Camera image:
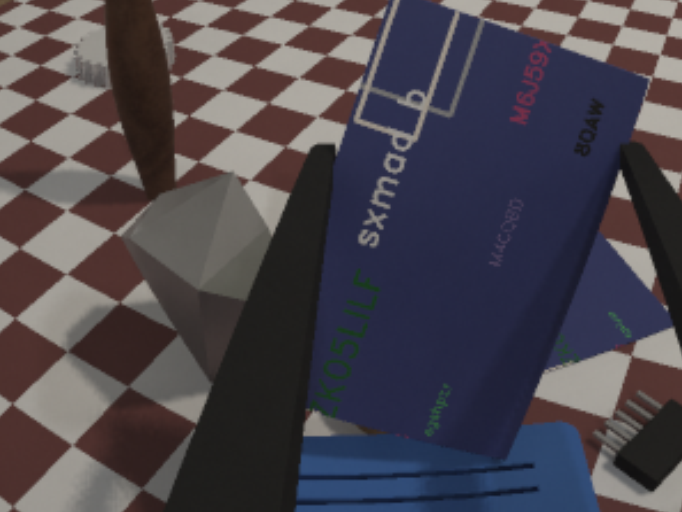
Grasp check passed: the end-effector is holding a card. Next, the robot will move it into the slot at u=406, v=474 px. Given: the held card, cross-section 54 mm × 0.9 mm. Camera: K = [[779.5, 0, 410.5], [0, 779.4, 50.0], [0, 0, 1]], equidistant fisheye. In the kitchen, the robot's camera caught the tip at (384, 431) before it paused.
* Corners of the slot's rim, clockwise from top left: (282, 474), (527, 462), (528, 467), (282, 479)
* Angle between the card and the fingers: 116 degrees
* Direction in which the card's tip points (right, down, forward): [-0.32, 0.95, -0.01]
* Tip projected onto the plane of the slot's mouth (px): (385, 455)

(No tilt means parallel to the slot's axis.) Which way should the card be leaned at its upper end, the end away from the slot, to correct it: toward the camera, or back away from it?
Toward the camera

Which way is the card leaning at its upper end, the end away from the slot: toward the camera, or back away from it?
Back away from it

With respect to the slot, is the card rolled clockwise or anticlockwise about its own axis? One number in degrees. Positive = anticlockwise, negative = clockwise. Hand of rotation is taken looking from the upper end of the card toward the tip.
-4

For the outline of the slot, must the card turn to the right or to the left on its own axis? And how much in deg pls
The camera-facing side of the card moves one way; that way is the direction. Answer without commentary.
Right, 4 degrees

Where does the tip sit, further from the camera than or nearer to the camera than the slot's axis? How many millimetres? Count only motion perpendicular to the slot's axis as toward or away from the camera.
Further, 5.0 mm

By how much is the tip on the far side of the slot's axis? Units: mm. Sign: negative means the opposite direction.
5.0

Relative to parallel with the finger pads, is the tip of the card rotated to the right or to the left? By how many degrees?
Left, 19 degrees

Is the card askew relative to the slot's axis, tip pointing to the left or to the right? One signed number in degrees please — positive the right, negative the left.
-18

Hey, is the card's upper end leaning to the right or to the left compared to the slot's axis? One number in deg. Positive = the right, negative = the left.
18
